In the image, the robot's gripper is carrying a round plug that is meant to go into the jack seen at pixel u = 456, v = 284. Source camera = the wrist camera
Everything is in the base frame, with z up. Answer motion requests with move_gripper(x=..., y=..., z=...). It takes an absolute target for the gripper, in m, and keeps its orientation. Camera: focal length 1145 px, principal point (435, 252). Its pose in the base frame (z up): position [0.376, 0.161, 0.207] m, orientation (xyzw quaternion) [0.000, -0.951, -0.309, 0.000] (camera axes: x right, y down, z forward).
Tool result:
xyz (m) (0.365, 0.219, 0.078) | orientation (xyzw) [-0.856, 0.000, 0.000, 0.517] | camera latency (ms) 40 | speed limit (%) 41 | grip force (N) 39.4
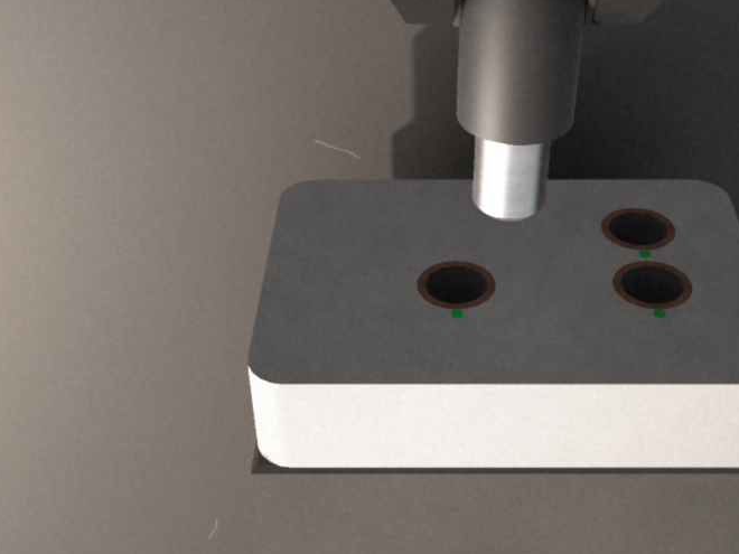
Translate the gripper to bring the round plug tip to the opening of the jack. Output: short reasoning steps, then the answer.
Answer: Now at (0.365, 0.219, 0.078)
Move by (0.006, 0.032, -0.024)
x: 0.365 + 0.006 = 0.371
y: 0.219 + 0.032 = 0.251
z: 0.078 - 0.024 = 0.054
So: move_gripper(x=0.371, y=0.251, z=0.054)
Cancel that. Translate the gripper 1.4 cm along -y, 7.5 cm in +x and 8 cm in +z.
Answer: move_gripper(x=0.440, y=0.205, z=0.158)
